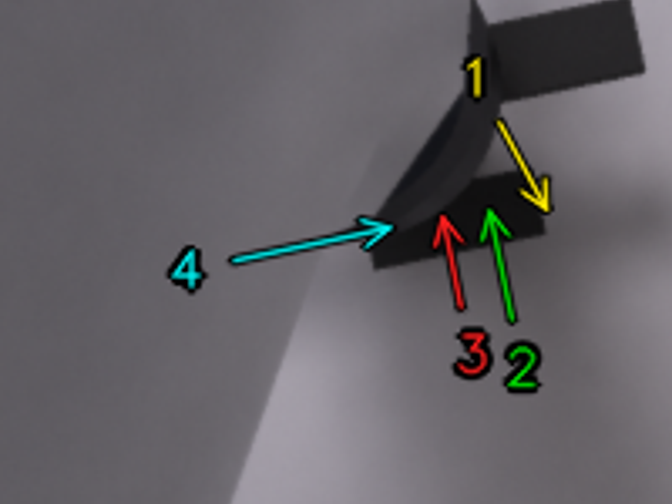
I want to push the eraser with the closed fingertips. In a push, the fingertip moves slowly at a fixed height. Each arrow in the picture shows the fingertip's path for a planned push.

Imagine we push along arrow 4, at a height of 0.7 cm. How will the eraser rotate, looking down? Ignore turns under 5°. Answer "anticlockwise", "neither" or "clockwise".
neither
